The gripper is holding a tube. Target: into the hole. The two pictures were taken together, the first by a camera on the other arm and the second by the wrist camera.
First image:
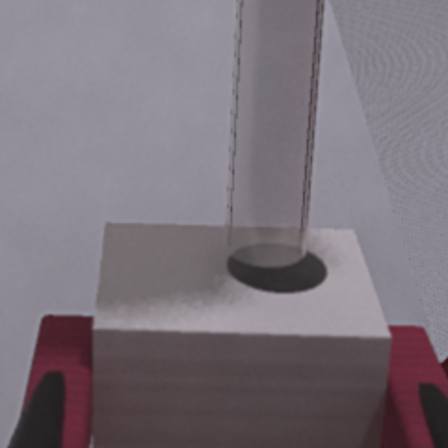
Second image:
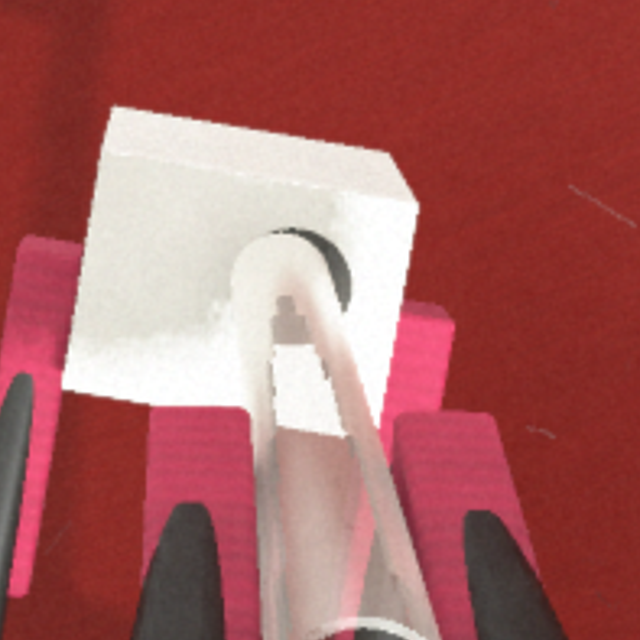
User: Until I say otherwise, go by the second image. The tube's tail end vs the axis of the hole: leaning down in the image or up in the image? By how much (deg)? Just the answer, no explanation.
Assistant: 0°
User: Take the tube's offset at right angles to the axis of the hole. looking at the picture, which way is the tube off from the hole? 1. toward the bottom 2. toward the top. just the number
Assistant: 2
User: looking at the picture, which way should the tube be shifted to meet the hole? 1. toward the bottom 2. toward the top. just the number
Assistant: 1
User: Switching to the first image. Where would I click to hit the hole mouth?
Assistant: x=276, y=267
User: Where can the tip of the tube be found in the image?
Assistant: x=264, y=246
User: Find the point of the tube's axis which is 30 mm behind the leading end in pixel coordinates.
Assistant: x=277, y=34
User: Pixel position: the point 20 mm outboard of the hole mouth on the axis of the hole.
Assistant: x=285, y=129
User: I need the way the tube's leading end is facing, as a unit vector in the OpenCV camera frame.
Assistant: [-0.02, 0.95, 0.31]
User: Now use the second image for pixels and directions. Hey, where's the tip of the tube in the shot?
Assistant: x=280, y=281
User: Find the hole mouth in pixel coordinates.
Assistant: x=292, y=287
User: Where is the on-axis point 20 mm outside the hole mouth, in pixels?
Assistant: x=302, y=335
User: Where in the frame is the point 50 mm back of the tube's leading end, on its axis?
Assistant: x=308, y=424
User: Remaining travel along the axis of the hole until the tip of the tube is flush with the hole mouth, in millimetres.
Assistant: 2.5 mm
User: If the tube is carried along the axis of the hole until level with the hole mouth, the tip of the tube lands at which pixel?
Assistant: x=279, y=276
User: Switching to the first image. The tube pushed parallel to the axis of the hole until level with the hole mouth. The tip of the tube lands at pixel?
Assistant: x=263, y=263
